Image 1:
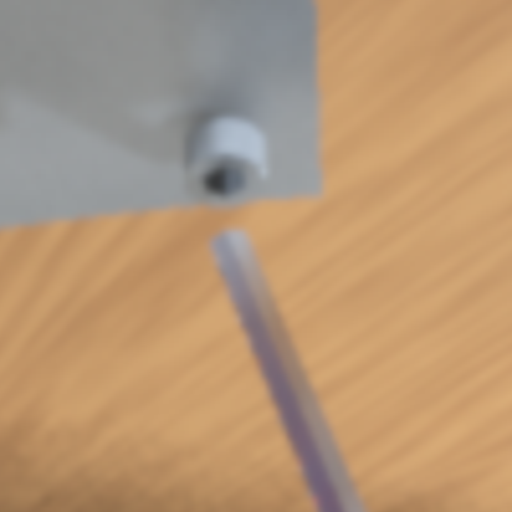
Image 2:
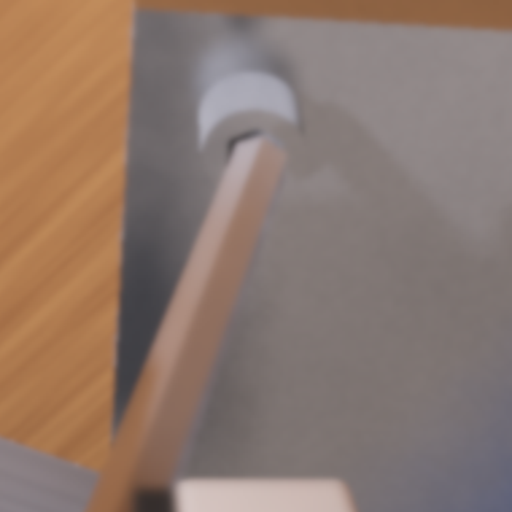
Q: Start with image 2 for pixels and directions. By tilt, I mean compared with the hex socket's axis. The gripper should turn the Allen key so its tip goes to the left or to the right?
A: So the tip goes to the left.
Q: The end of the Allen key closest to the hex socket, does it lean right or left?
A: It leans right.
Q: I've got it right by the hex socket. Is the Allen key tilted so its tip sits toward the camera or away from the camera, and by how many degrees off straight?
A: Tip away from the camera, 3°
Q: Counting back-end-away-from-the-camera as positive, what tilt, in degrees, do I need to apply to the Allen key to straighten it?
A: 3 degrees
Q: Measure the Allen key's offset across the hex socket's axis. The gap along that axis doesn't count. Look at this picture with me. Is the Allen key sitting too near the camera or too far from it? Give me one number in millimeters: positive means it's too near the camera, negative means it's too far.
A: +3.5 mm
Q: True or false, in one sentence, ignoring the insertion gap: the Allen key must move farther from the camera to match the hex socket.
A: True, it must move farther from the camera.
